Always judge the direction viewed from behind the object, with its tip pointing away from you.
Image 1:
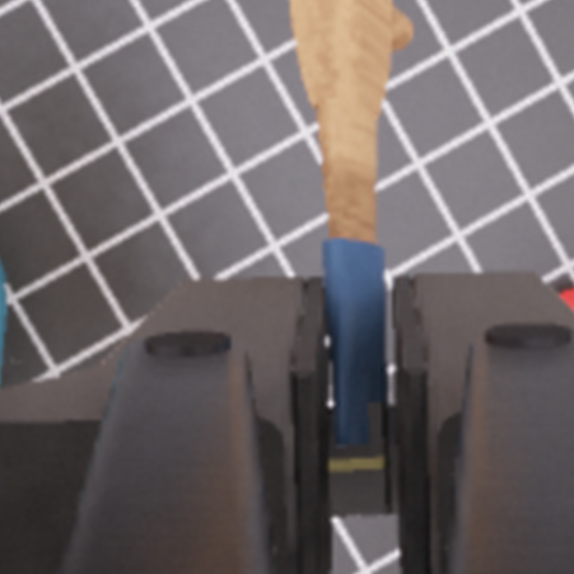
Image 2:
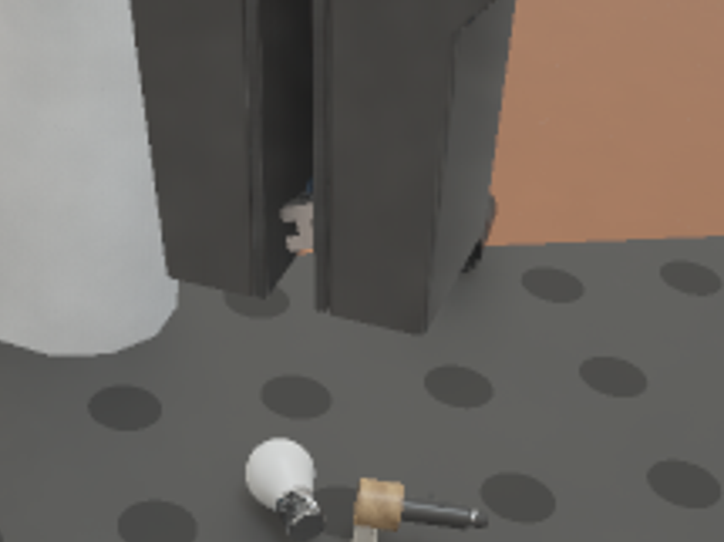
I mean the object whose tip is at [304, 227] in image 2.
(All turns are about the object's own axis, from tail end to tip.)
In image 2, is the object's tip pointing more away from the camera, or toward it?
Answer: toward
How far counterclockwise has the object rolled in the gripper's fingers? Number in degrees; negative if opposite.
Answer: -19
